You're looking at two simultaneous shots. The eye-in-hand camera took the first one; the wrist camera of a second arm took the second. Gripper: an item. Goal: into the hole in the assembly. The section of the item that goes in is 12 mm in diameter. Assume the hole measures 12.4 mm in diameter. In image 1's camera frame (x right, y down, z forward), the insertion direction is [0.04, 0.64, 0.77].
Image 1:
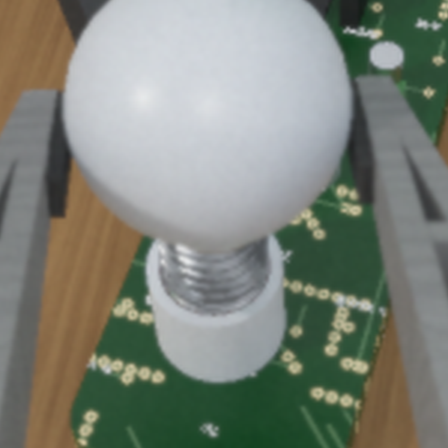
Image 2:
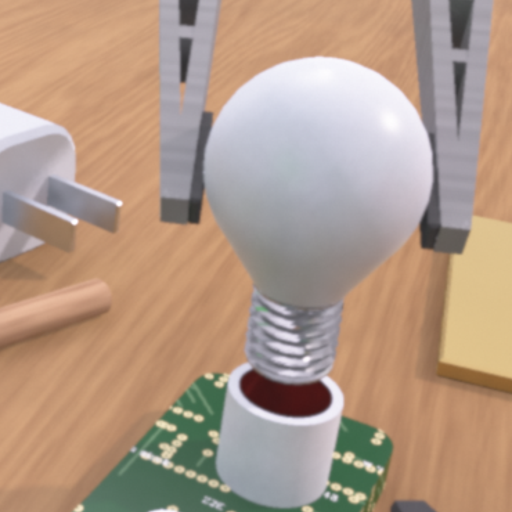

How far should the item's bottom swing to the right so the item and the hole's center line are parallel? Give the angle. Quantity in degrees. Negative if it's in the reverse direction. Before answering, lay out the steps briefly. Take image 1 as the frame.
Bottom at [214, 270]
30 mm back along its center line: [207, 88]
If it were straight, that would be at [197, 104]
The difference has a component of 11.9 px to the right
At about 10.78 px/mm, that's 11.9 / 10.78 = 1.1 mm
Its tail end leans asin(1.1 / 30) = 2° that way, so its bottom points to the left
Final answer: 2
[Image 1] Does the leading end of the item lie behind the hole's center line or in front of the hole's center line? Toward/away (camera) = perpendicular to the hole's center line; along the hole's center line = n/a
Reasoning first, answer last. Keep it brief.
Image 1: bottom at [214, 270], hole at [214, 265]
Image 2: bottom at [288, 359], hole at [285, 390]
Let g be the gap along the axis, d the offset away from image 1's camera, and s the offset to the right in image 1
s ≈ -0.1 mm
In image 1 it looks -0.5 mm out along the axis: 0.51 g + 0.86 d = -0.5
In image 2 it looks 4.1 mm out along the axis: 0.85 g - 0.53 d - 0.08 s = 4.1
Solving: g = 3.2 mm, d = -2.5 mm
Final answer: In front
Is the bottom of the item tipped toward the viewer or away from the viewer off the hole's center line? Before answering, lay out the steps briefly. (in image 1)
If it were straight, the item would be seen about 31° from end-on
It's seen about 34° from end-on
Its tail end leans 34 - 31 = 3° away from the viewer, so its bottom points toward the viewer
Final answer: Toward
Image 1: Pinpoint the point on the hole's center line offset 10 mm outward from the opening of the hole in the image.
[209, 217]
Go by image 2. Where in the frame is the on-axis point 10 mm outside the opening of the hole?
[297, 324]
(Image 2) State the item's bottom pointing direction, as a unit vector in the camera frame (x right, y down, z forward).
[-0.04, 0.89, 0.45]
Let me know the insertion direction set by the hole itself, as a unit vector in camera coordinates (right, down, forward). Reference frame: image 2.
[-0.08, 0.91, 0.40]
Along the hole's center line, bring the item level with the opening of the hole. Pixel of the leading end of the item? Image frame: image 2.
[285, 380]
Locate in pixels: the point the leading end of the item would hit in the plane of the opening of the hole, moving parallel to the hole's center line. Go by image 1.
[216, 285]
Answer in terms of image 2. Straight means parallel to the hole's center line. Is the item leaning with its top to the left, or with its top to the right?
Top to the left
